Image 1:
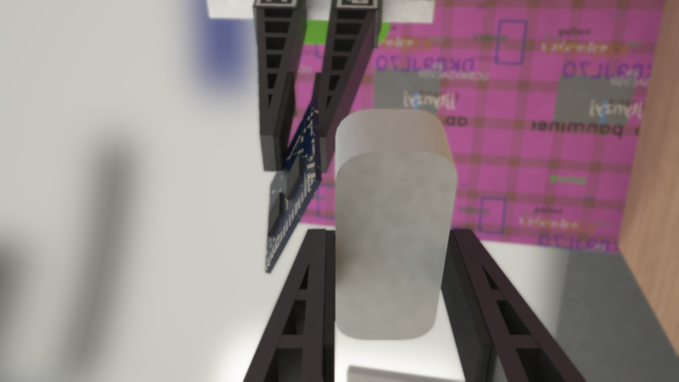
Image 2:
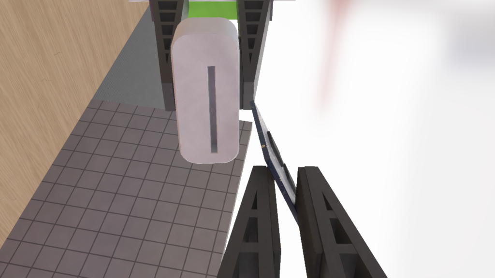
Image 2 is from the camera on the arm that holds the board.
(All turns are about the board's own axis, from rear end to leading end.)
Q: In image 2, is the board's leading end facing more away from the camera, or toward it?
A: Away

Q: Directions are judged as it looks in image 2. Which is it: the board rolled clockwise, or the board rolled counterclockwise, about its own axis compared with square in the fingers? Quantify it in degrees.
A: 24° counterclockwise

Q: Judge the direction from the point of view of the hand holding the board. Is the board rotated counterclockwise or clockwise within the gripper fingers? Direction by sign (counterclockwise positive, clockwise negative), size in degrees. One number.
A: 24

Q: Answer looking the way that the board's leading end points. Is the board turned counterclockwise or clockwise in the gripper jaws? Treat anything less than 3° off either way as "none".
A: Counterclockwise
